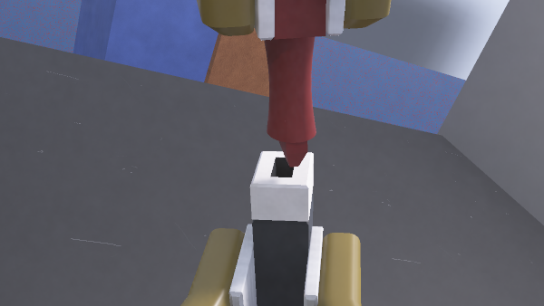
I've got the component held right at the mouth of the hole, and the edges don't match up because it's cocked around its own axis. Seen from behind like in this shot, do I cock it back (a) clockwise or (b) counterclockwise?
a

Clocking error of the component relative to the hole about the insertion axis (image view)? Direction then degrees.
CCW 17.3 deg

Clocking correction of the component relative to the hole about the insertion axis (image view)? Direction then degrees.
CW 17.3 deg

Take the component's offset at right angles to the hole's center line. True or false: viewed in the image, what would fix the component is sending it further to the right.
False

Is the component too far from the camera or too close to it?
Too close to the camera, by 3 mm.

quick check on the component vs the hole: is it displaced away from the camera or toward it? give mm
toward the camera, 3 mm

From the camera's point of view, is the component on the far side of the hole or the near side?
The near side
